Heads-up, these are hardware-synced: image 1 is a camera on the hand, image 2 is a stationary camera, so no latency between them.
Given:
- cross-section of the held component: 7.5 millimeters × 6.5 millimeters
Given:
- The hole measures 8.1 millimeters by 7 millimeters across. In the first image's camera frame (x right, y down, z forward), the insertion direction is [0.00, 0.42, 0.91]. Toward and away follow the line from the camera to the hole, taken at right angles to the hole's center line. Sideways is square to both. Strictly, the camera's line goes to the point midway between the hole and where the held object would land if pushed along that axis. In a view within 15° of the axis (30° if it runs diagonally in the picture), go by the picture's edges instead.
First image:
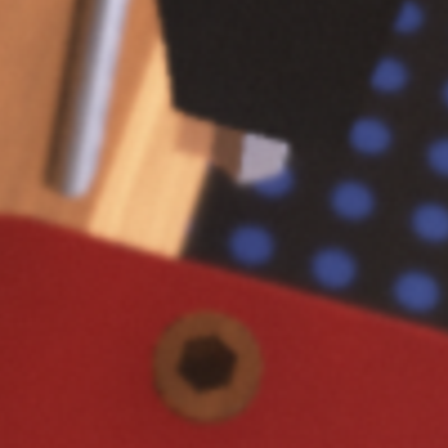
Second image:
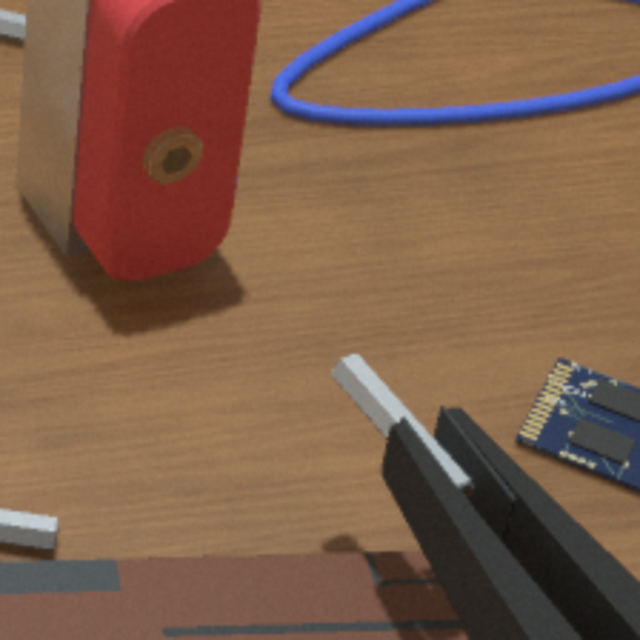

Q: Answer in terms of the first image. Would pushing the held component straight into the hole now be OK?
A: Not yet. Swing the held component's tail end 3° further from the camera, pivoting on its tip. Move the held component 1.7 mm to the left. Then push it straight in.
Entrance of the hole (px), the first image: (206, 363)
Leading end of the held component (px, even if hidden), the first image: (250, 148)
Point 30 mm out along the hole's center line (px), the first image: (216, 285)
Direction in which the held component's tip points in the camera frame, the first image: [0.01, 0.38, 0.93]
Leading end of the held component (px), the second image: (345, 366)
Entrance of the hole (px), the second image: (176, 160)
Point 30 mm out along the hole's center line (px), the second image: (244, 245)
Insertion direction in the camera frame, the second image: [-0.36, -0.57, 0.74]
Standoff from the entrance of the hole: 70.1 mm
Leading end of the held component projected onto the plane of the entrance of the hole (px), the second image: (176, 154)
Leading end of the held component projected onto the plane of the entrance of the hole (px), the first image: (220, 365)

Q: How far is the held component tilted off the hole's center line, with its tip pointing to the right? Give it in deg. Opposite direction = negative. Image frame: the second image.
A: -2
